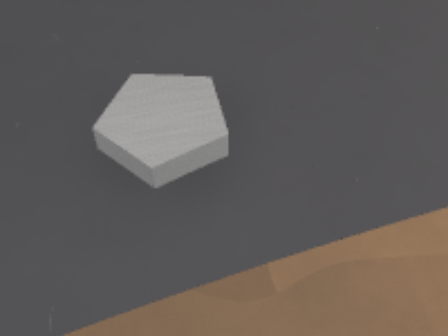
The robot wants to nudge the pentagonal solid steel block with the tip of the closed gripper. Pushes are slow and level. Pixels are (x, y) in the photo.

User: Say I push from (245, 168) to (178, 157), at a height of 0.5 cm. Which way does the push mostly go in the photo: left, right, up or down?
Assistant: left

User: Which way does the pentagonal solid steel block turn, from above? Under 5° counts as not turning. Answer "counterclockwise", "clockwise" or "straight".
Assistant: clockwise
